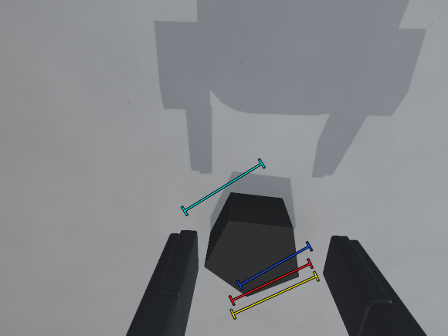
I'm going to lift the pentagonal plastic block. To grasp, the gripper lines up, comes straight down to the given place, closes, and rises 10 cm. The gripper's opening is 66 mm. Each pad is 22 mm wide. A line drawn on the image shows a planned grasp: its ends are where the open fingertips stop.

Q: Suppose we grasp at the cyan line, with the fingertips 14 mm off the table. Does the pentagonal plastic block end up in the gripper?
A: No
